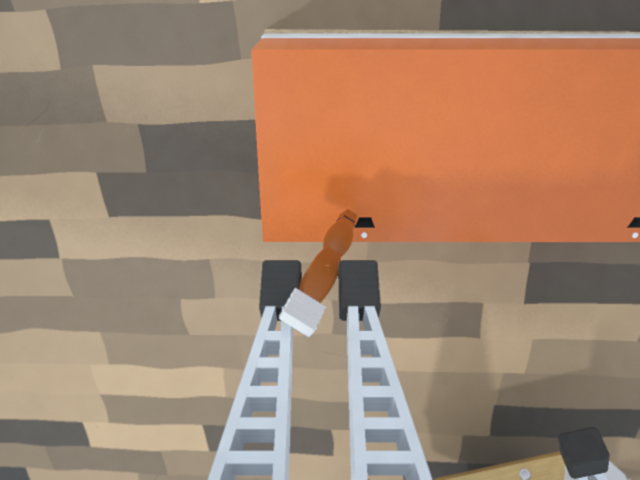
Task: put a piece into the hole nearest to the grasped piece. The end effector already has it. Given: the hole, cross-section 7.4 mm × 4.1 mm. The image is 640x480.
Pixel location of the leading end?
[350, 215]

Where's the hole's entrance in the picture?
[364, 222]

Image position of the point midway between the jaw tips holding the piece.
[320, 267]

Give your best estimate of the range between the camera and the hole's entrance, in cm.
17.7 cm

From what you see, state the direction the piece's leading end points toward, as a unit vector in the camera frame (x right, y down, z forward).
[0.28, -0.52, 0.81]

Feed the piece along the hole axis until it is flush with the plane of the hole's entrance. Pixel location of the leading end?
[349, 208]

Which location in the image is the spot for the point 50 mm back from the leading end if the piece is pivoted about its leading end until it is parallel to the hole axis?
[361, 298]

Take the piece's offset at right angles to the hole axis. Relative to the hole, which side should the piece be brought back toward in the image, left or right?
Right

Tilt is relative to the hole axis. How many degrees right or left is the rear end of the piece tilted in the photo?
17° left.

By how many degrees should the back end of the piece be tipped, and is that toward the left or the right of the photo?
17°, toward the right.

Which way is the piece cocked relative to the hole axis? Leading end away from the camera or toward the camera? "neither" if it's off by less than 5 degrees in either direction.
neither

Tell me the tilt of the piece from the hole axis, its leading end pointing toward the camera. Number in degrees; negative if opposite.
2

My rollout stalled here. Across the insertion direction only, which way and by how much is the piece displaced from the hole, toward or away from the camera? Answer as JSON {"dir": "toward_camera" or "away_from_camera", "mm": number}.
{"dir": "toward_camera", "mm": 6.5}

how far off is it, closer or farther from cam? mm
closer, 6.5 mm

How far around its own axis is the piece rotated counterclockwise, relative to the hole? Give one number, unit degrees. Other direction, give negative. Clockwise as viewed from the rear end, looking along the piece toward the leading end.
-29
